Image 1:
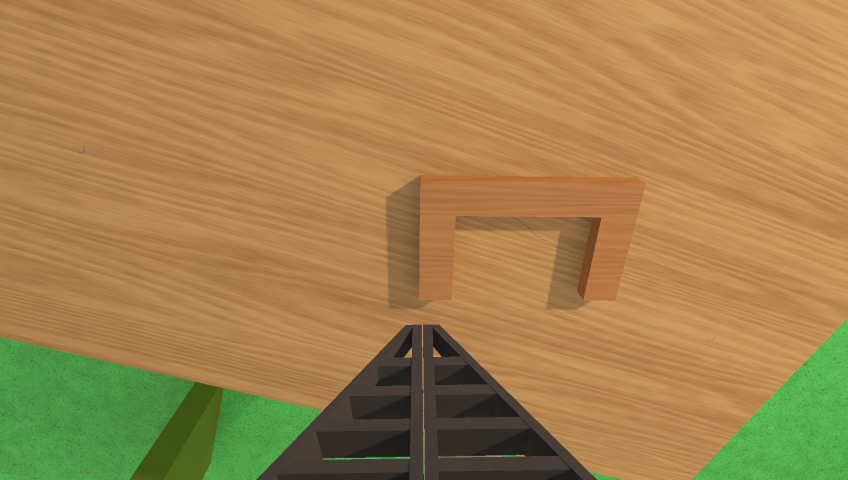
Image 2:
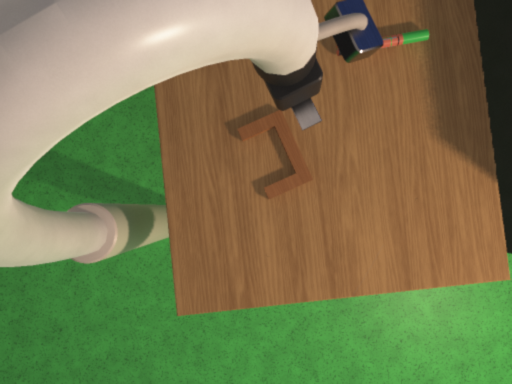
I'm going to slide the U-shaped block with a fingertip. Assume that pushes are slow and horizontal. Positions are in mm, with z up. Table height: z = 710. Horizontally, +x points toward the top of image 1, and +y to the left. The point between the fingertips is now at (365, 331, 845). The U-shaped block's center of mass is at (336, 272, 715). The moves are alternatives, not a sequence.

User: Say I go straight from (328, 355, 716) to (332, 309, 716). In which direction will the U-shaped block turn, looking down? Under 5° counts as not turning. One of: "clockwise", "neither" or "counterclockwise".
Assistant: neither

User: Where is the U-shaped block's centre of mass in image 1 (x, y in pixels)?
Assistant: (524, 226)

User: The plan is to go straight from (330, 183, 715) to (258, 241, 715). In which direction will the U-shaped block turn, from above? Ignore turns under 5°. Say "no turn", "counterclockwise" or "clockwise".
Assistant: clockwise

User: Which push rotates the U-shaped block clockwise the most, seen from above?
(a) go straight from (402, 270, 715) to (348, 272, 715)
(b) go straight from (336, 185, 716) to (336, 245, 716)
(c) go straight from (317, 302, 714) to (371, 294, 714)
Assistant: (c)

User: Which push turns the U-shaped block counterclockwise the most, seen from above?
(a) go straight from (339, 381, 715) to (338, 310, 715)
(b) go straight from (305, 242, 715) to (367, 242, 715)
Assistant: (b)

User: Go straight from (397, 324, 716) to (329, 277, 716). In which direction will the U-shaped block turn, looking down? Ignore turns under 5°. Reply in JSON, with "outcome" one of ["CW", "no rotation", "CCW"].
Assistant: {"outcome": "CCW"}

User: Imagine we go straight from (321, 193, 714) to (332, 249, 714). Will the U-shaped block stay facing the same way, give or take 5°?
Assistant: Yes

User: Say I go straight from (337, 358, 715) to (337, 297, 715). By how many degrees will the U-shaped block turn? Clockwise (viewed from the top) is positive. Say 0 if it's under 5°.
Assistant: 0
